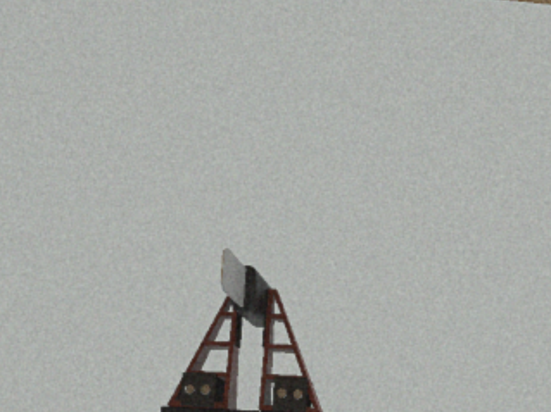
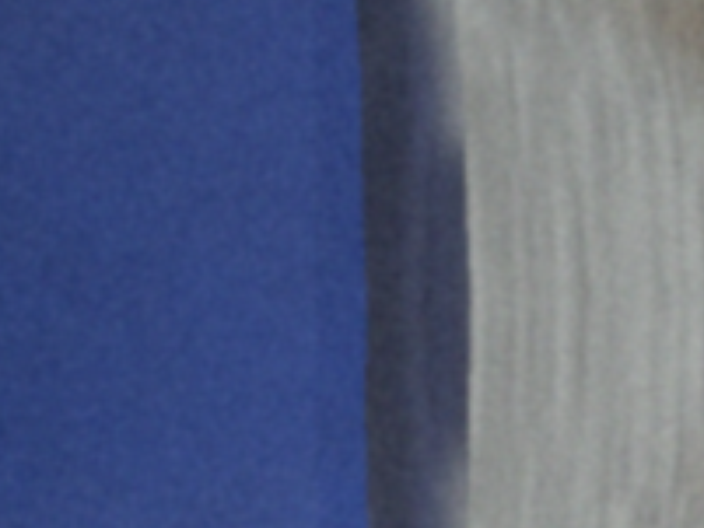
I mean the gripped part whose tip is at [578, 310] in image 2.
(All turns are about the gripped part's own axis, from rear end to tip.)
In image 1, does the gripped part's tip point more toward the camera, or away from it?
toward
